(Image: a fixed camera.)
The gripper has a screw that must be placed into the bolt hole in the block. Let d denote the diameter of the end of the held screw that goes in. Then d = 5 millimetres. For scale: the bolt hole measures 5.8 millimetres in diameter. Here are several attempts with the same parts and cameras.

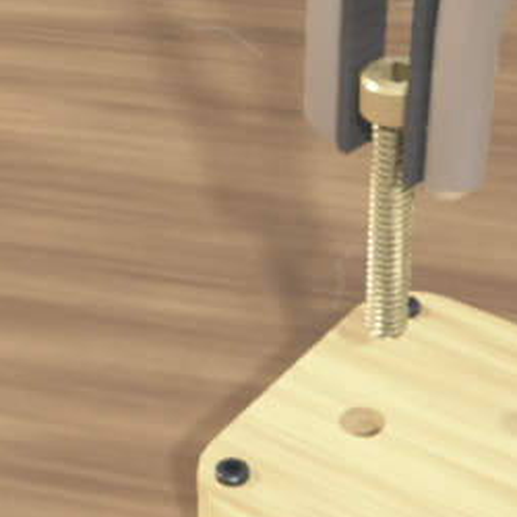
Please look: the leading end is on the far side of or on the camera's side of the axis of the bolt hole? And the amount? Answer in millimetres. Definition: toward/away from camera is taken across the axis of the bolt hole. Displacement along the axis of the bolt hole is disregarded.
3 mm to the far side
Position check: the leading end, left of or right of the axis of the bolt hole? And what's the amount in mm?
2 mm right
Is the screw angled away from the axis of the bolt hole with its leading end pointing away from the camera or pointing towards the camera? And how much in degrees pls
1 degree away

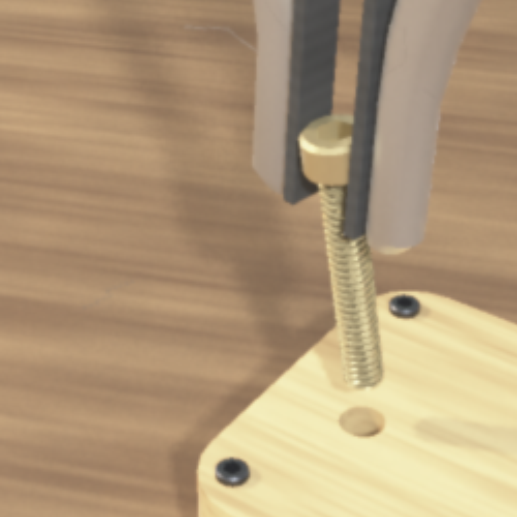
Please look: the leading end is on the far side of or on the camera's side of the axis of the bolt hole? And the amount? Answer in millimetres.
0 mm
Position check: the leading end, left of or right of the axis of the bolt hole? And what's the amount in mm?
0 mm

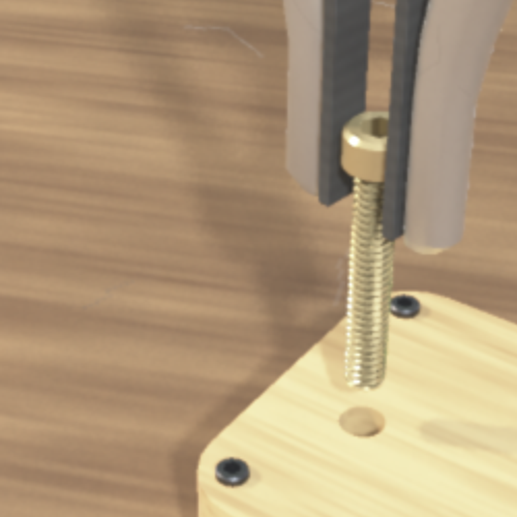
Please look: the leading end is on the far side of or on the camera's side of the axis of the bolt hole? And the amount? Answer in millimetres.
0 mm
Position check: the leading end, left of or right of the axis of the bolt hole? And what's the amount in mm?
0 mm
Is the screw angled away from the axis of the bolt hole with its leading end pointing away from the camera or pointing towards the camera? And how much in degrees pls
0 degrees

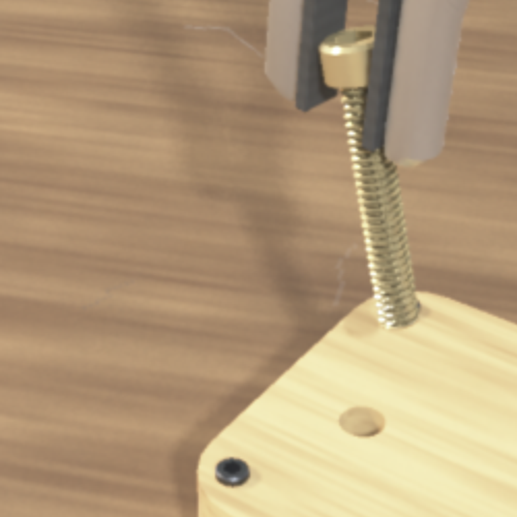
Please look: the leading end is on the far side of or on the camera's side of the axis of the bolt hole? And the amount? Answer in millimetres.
2 mm to the far side
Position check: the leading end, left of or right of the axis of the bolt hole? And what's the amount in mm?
4 mm right
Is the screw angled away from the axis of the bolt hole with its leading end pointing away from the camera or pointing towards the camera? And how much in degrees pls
10 degrees towards
